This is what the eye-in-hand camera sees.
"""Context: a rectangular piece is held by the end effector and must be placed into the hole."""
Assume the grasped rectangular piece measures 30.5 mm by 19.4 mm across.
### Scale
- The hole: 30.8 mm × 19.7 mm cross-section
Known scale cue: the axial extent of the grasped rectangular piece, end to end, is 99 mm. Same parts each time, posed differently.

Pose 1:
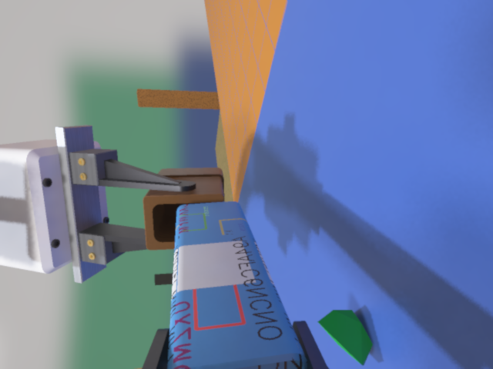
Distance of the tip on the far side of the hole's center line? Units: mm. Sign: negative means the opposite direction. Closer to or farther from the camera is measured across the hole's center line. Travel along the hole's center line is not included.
-2.9

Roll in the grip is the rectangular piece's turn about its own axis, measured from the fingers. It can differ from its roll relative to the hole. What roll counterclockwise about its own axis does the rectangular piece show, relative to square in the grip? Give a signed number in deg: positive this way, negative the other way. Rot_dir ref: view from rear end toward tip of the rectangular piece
0

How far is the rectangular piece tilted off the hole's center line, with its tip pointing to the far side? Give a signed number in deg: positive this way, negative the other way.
-4

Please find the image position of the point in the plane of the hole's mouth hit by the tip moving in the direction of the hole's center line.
[209, 219]

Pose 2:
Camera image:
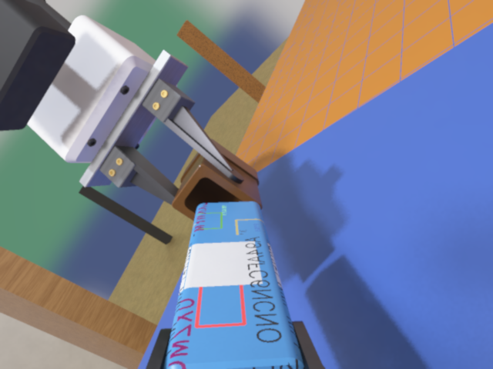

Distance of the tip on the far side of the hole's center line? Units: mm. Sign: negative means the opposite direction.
3.3

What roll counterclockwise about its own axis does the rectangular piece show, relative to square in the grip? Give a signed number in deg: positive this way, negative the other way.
0

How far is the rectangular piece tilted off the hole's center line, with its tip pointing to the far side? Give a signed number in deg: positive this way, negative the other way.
0

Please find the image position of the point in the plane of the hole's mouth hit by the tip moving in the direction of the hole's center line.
[228, 213]

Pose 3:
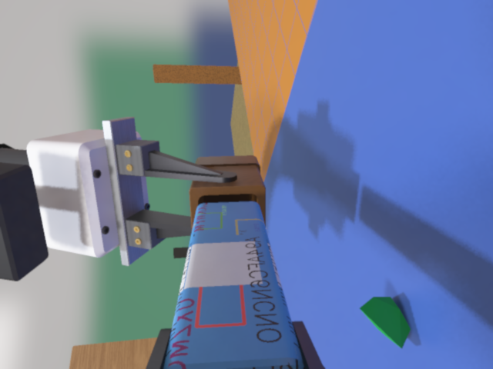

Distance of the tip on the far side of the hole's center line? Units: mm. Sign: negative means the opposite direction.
0.0

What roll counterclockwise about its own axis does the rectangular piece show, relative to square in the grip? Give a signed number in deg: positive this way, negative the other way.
0

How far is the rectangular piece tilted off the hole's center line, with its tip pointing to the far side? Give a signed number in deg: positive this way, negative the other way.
0

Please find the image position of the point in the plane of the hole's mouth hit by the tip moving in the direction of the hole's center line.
[228, 212]

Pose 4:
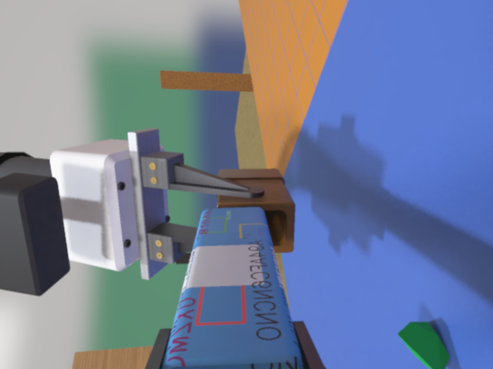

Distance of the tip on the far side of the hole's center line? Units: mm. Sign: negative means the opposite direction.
-4.4

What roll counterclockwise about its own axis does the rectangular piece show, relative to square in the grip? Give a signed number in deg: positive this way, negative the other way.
0

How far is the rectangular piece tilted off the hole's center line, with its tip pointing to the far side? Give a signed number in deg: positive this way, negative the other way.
1

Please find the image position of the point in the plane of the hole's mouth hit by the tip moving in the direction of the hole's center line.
[233, 223]

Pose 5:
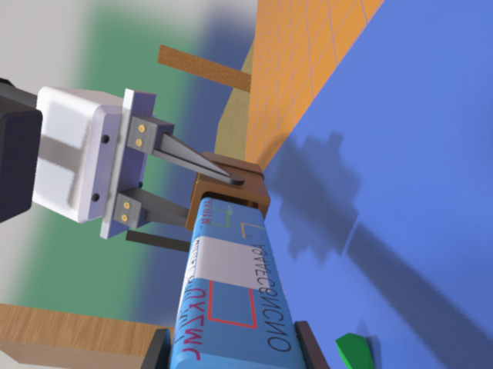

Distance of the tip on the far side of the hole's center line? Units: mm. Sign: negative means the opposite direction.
-0.1

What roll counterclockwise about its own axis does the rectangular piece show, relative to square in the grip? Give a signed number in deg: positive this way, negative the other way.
-17

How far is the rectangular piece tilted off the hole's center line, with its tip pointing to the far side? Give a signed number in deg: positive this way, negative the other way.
0

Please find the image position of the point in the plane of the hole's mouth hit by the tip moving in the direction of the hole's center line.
[227, 213]

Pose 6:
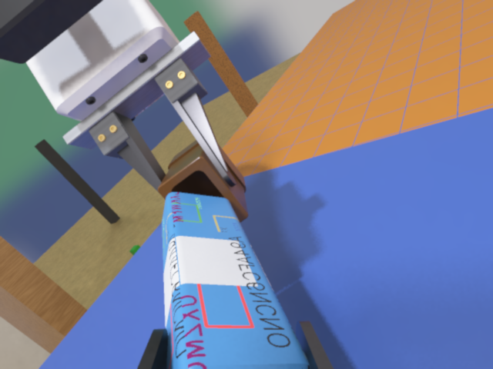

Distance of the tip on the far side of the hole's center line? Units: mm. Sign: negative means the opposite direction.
3.6

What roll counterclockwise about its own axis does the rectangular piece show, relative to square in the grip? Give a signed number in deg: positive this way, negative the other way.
-14

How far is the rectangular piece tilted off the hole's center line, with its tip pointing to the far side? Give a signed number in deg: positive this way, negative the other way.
-1

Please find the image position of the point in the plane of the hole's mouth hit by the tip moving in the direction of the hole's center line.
[197, 208]

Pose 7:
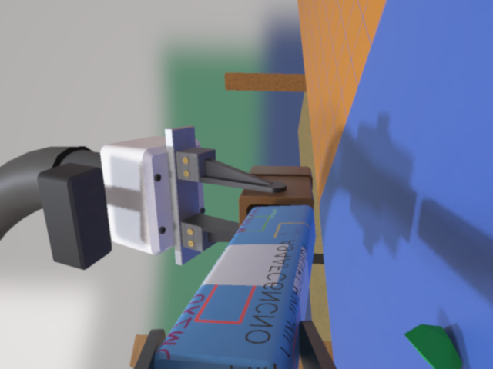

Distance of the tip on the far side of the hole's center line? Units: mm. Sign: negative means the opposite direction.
-4.7

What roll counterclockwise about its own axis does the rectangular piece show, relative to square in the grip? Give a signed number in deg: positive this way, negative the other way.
6

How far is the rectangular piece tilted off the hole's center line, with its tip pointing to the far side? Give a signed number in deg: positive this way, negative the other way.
-1

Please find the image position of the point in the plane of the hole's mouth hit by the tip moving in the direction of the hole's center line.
[283, 214]

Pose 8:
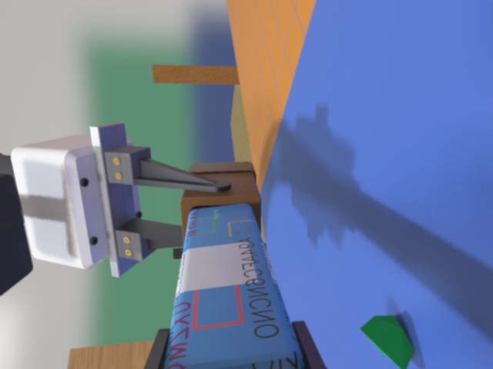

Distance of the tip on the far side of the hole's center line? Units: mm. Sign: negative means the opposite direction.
0.0

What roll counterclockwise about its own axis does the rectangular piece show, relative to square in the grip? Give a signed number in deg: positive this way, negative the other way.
4

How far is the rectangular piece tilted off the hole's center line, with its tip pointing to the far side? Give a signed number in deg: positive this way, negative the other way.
1

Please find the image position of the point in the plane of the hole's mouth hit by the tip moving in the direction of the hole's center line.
[221, 223]
